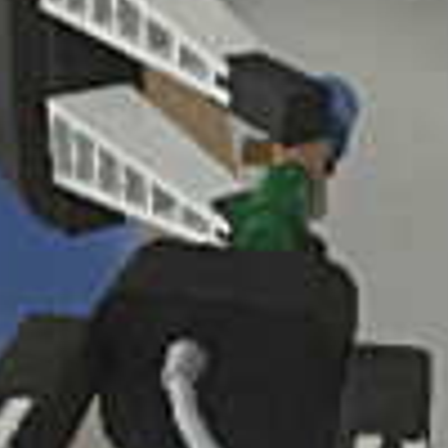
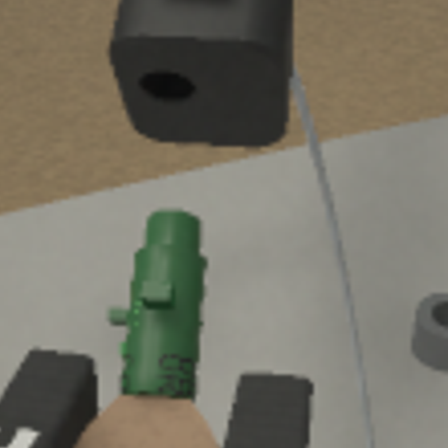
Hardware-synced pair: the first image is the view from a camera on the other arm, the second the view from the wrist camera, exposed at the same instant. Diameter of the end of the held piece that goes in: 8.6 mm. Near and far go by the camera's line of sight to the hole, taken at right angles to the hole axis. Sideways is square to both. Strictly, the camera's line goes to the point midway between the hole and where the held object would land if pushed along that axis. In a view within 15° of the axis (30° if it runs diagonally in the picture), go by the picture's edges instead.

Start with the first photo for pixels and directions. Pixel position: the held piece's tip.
(263, 251)
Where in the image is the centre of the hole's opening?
(218, 296)
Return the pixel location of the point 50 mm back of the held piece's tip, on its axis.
(307, 148)
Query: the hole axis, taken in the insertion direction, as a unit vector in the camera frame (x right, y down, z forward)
[-0.06, 0.38, -0.92]
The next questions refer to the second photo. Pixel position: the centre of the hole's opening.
(167, 88)
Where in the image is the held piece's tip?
(174, 221)
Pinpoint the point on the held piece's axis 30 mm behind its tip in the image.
(156, 414)
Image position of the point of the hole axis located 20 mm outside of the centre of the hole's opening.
(149, 199)
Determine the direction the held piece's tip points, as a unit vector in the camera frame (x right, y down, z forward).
[0.02, -0.91, 0.42]
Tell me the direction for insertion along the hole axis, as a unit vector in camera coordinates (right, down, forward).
[0.05, -0.91, 0.40]
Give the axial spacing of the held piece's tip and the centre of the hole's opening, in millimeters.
22.5 mm
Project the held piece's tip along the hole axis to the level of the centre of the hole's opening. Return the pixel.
(193, 94)
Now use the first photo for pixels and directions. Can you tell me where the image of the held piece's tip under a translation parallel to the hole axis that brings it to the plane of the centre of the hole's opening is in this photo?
(230, 322)
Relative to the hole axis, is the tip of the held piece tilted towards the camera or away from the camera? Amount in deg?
Towards, 2.0°
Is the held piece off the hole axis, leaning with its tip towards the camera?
Yes
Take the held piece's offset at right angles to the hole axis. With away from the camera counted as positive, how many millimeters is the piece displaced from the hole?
3.1 mm
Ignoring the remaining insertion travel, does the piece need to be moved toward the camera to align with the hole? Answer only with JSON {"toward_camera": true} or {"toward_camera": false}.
{"toward_camera": true}
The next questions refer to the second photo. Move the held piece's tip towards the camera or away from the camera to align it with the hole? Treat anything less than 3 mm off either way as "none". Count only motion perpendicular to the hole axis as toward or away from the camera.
none
